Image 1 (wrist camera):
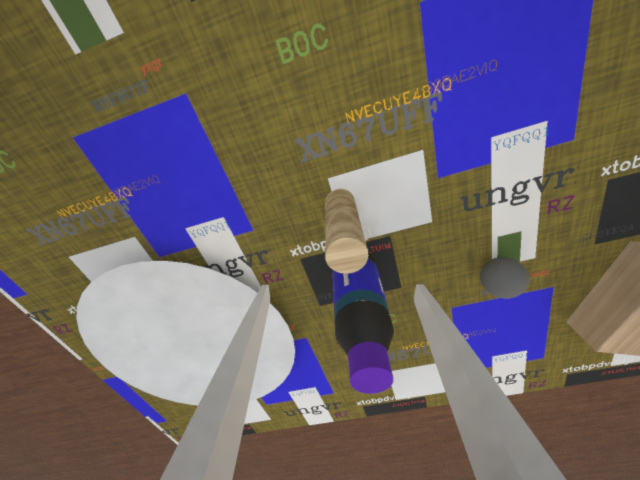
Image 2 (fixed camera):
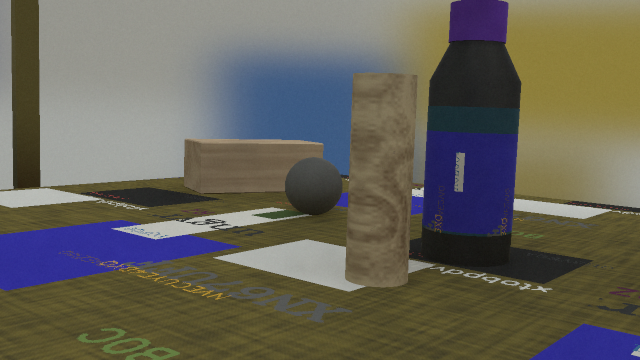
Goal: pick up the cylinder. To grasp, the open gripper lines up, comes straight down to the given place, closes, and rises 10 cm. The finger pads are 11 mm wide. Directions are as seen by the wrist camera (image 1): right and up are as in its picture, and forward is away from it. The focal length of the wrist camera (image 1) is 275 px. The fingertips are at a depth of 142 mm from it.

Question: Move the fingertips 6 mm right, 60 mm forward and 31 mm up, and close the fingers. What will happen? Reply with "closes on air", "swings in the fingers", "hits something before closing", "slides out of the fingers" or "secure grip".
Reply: secure grip

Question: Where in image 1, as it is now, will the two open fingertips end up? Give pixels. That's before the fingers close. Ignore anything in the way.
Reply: (292, 233) and (394, 233)

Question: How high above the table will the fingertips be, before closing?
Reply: 59 mm

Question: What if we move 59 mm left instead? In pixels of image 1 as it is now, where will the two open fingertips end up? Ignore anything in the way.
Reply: (156, 291) and (300, 291)

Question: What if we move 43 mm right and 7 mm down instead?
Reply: (352, 304) and (499, 304)

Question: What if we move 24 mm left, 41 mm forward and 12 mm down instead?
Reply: (243, 298) and (356, 298)

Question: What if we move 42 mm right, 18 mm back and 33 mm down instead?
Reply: (354, 370) and (522, 371)

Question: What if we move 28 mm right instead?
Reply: (323, 291) and (470, 291)

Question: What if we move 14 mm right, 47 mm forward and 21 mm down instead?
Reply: (301, 308) and (411, 308)

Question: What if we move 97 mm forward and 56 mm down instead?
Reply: (289, 335) and (376, 335)
